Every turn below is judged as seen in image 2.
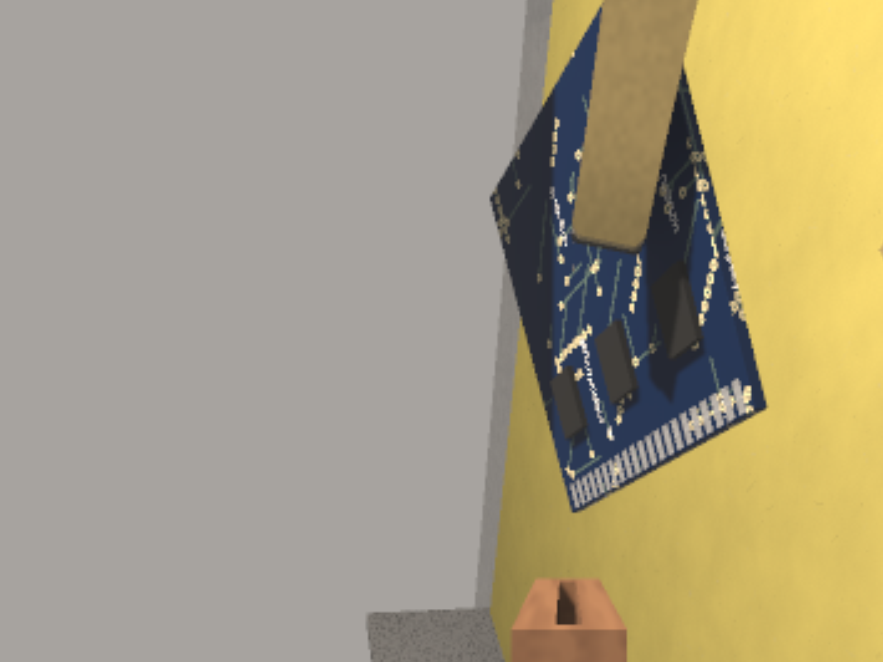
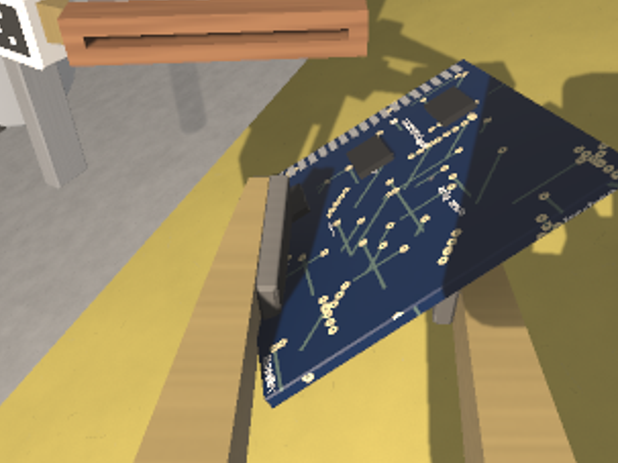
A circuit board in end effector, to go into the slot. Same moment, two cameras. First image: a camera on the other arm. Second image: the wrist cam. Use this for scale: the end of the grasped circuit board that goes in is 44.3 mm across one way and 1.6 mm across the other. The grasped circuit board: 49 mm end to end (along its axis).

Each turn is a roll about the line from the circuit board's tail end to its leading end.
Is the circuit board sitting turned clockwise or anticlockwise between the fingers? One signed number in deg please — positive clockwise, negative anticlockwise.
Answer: -30
